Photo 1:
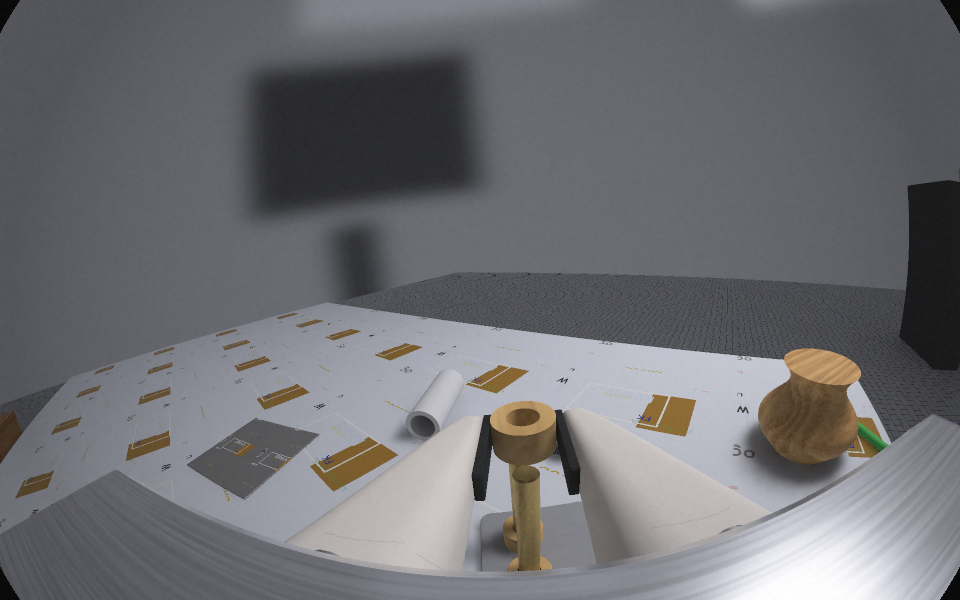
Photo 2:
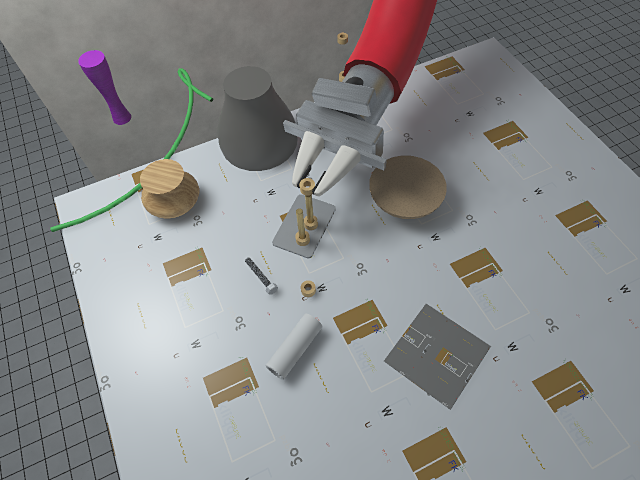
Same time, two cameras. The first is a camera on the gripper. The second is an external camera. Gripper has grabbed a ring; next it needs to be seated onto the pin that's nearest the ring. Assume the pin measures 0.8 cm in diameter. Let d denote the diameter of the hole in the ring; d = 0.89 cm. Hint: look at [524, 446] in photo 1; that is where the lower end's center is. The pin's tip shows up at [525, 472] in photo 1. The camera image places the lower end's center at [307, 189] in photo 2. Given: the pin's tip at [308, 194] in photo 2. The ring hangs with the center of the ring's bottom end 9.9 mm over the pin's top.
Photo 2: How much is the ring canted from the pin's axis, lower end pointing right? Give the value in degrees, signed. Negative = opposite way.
-0.1
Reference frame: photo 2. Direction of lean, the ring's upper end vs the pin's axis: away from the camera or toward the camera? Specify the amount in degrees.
toward, 0.1°
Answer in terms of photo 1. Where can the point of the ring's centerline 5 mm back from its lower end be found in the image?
[523, 431]
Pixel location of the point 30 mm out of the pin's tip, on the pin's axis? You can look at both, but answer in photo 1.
[520, 381]
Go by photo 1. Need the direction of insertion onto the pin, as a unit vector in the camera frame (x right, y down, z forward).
[0.10, 0.97, 0.20]
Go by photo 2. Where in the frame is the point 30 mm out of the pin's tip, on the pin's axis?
[306, 178]
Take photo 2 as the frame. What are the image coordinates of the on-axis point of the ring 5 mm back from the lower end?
[307, 186]
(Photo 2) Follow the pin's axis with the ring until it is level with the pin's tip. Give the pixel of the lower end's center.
[308, 194]
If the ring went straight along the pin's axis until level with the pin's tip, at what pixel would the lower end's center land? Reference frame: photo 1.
[526, 472]
